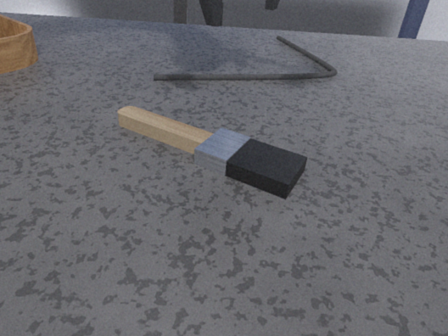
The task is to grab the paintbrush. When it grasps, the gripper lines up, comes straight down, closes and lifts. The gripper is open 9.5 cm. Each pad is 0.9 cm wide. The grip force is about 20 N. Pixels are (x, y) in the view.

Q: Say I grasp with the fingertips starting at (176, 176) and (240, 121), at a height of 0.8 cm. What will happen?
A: It's held firmly, and lifts cleanly.
